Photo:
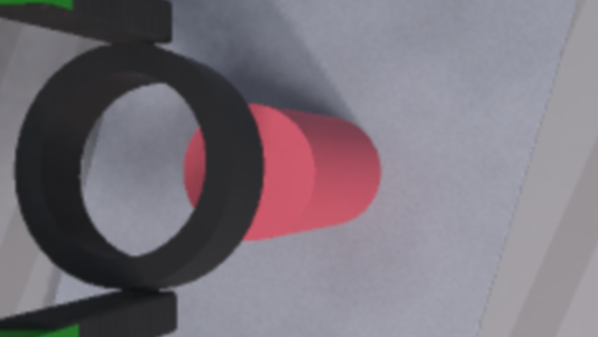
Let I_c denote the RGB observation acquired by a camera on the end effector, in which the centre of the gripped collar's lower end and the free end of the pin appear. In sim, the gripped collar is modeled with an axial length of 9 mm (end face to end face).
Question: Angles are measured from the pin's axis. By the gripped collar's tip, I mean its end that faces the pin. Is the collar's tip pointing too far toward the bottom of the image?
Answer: Yes
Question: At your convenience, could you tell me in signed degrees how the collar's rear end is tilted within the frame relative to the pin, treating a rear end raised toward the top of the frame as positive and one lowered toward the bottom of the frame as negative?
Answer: +6°
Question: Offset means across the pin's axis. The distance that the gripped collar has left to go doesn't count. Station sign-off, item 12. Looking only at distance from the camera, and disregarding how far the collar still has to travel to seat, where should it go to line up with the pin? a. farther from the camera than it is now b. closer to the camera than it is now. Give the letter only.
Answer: b
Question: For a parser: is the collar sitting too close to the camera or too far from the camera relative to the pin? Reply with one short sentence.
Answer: It is too far from the camera.
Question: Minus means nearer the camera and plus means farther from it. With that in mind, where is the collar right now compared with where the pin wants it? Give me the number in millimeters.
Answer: +5.3 mm
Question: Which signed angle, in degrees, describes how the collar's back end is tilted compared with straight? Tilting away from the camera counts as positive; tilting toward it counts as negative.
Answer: +8°
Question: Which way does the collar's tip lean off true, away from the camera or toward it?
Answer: Toward
